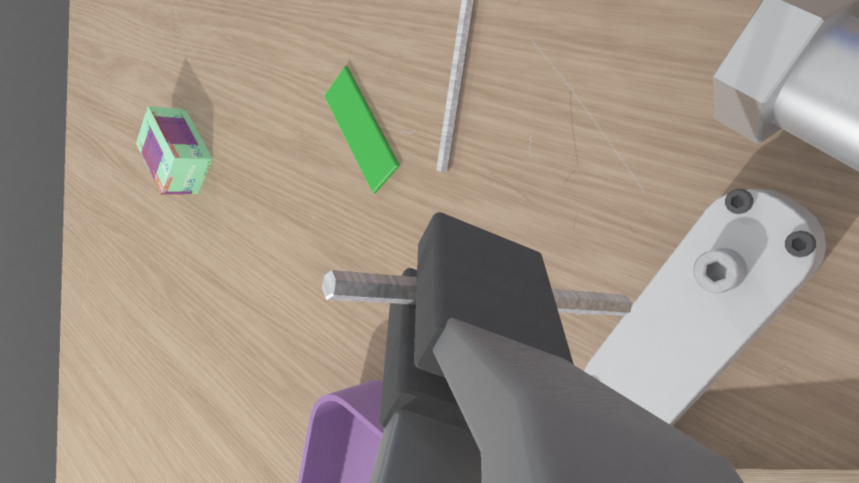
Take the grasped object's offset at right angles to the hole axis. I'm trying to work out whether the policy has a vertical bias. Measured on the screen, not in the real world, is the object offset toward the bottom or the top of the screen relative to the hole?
Bottom
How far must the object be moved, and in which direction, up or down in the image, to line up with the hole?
1 mm up
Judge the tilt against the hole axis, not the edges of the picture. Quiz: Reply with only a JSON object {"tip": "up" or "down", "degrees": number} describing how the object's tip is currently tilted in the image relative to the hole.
{"tip": "down", "degrees": 13}
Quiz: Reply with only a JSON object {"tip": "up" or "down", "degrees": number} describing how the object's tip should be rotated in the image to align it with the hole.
{"tip": "up", "degrees": 13}
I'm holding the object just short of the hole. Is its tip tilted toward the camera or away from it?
Toward the camera.
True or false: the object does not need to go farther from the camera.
True
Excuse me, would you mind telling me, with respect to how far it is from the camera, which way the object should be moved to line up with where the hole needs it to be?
Nearer the camera
